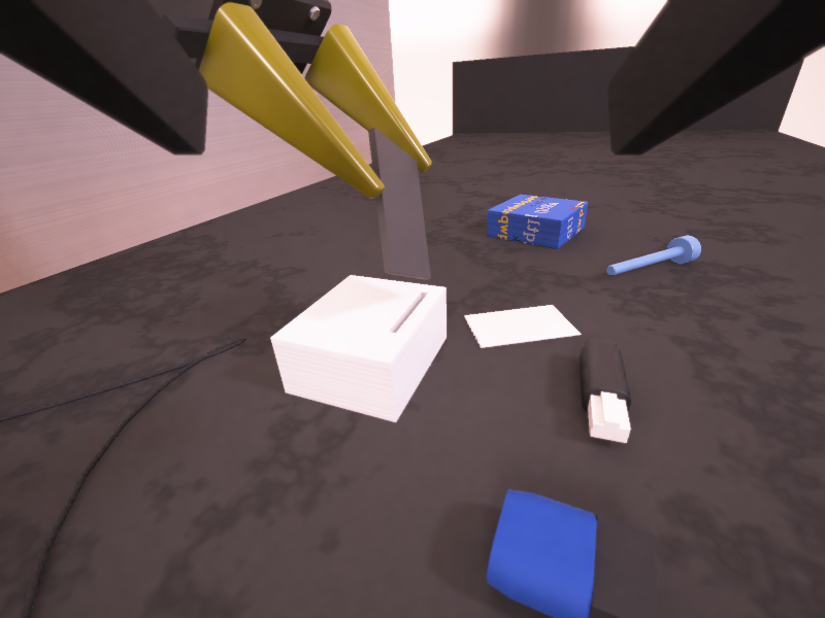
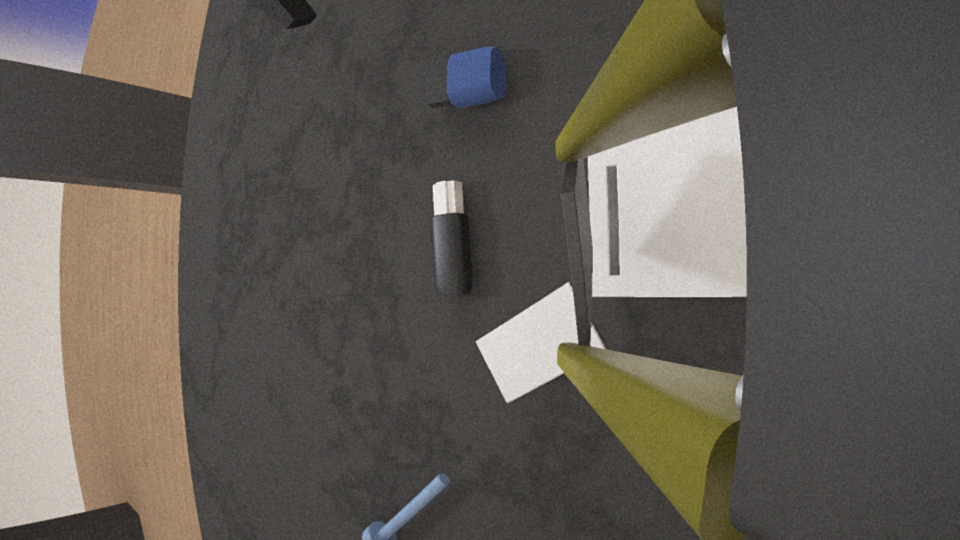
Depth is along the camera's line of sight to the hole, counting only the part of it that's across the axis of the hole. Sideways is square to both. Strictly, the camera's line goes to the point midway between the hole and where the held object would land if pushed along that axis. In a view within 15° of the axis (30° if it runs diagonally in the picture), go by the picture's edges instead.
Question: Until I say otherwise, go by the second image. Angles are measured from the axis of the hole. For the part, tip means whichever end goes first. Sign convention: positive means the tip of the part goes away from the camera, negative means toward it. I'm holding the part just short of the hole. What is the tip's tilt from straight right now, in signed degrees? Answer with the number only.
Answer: 27
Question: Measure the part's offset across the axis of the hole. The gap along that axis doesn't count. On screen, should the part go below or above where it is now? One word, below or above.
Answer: below
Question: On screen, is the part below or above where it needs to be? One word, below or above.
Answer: above
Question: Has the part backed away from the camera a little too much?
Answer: Yes
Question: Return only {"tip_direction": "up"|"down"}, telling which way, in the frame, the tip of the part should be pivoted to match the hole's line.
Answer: {"tip_direction": "down"}
